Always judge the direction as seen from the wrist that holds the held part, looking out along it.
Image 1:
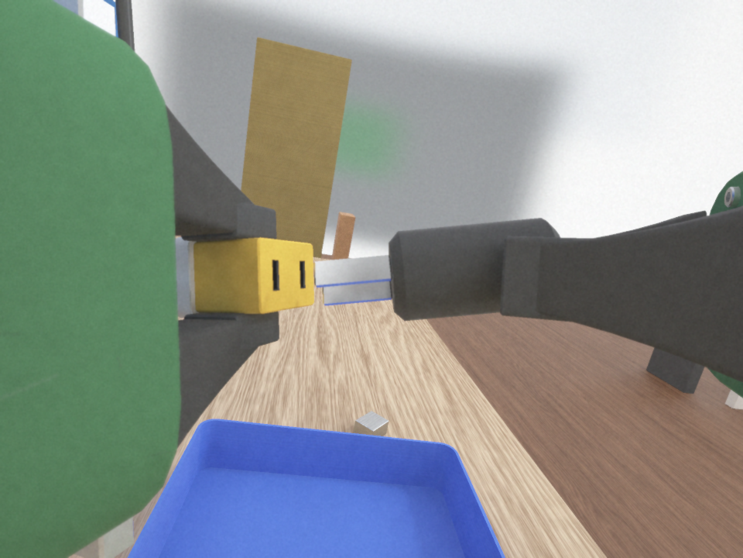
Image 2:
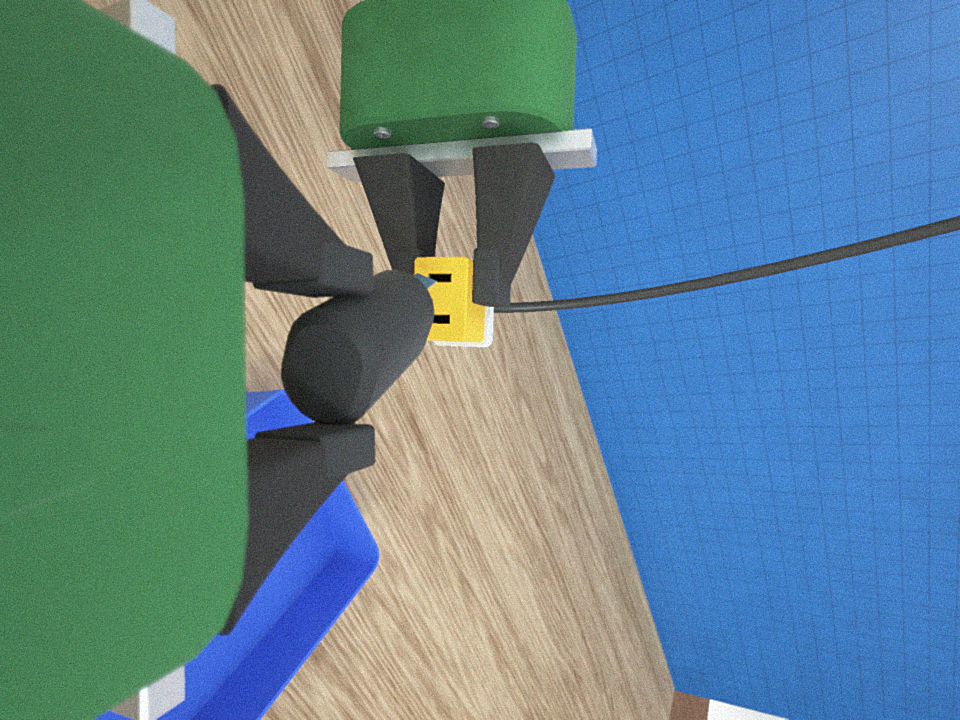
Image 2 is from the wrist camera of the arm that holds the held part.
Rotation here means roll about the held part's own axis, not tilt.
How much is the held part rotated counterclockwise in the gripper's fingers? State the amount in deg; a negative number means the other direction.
-27
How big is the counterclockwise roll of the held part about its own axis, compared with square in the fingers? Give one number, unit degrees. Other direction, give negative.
-27
